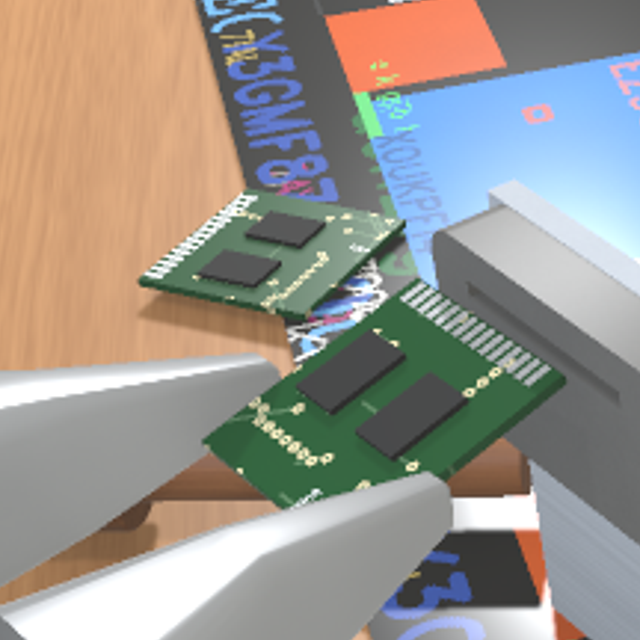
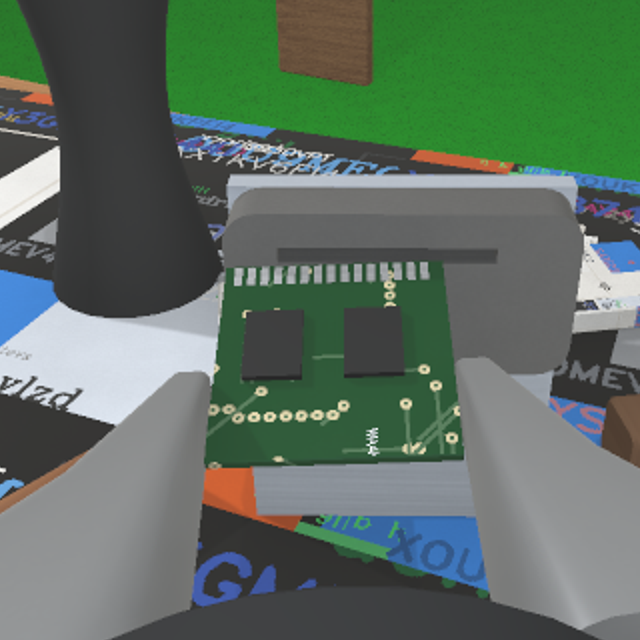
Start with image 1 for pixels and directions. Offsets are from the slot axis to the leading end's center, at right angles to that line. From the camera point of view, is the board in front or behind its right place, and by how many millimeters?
Behind, 6.7 mm

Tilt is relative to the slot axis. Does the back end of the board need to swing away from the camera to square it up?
No

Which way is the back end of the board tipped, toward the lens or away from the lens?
Away from the lens

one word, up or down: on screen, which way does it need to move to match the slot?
down

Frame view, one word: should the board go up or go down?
down

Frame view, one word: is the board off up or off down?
up

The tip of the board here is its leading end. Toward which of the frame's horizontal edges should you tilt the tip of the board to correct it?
Toward the bottom edge
